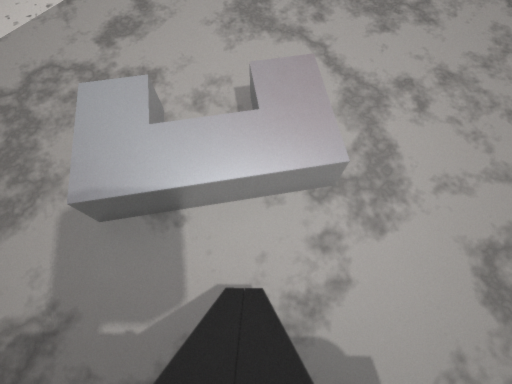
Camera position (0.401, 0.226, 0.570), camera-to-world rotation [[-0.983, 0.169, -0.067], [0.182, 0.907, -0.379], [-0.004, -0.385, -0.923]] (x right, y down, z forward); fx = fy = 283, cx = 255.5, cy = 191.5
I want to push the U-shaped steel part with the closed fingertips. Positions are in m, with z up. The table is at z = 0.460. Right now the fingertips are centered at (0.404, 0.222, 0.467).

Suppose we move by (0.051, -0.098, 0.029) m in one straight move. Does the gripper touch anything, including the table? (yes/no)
yes

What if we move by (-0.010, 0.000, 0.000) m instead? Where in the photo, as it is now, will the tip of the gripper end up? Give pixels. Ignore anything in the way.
(272, 293)

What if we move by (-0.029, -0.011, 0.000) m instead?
(317, 251)
